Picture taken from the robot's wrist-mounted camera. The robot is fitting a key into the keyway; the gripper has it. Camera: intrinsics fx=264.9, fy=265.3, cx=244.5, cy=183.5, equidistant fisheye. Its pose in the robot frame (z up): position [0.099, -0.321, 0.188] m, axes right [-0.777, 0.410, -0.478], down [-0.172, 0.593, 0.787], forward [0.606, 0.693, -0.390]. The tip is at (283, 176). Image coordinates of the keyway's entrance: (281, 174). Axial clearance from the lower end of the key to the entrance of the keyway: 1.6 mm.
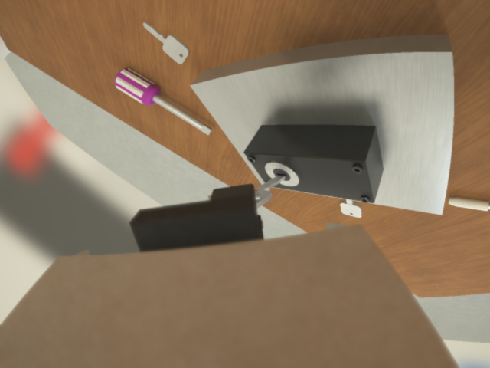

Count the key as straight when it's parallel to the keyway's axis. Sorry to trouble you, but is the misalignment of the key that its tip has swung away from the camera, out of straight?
Yes

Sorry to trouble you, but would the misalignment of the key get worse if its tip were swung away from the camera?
Yes

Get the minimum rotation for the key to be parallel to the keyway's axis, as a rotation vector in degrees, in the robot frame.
[-31, -3, 0]

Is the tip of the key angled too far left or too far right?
Too far right

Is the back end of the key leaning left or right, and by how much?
Left, 19.4°

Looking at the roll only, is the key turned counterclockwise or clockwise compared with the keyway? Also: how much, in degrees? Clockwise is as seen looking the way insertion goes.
Can't tell exactly from this view: somewhere between 27.0° clockwise and 14.0° counterclockwise. A closer look or another angle would help.

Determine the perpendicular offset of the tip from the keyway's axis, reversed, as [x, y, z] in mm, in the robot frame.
[2.3, 0.1, 0.0]

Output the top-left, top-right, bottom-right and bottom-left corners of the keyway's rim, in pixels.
(276, 173), (285, 174), (287, 176), (277, 175)

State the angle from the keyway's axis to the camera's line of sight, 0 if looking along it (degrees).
61.4°

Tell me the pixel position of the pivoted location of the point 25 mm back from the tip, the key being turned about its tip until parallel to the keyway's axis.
(268, 205)

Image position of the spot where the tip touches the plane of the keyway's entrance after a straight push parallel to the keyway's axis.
(284, 175)

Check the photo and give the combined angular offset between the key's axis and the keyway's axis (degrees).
31.5°
